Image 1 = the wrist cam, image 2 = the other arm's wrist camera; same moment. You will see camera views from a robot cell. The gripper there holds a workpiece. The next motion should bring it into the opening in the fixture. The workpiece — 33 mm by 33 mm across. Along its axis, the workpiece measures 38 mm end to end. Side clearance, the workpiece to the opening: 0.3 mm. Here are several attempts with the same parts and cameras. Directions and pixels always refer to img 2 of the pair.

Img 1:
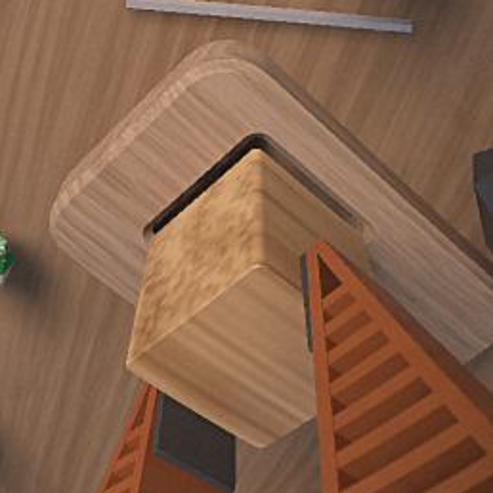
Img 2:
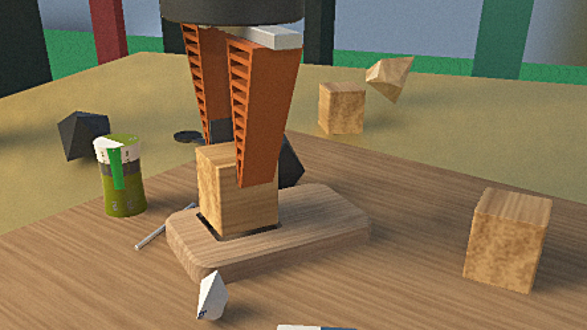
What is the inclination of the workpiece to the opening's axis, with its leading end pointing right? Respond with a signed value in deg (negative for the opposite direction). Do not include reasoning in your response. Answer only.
0

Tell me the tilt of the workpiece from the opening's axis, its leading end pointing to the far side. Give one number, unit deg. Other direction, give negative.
0

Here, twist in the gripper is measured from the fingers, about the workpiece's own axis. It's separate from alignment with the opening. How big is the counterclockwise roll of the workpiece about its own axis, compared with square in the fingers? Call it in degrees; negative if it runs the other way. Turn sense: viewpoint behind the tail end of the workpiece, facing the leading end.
0

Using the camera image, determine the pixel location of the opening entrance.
[238, 219]

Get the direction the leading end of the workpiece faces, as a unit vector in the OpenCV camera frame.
[-0.03, 0.89, 0.45]

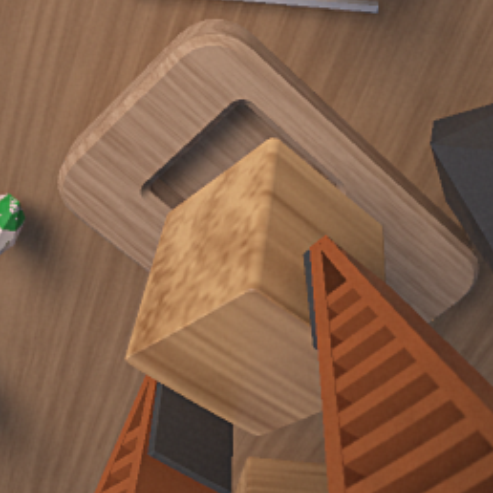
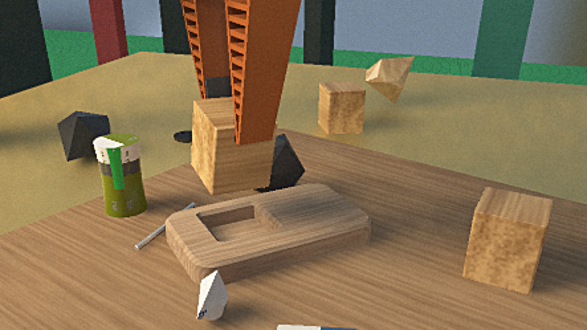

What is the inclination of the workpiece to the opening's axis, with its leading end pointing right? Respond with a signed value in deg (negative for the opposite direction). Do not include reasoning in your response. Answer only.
-7

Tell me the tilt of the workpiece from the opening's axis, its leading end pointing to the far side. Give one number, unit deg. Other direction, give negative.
10

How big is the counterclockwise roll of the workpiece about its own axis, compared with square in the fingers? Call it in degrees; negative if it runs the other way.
0

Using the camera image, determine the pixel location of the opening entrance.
[238, 219]

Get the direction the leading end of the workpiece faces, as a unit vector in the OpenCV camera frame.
[-0.16, 0.80, 0.58]
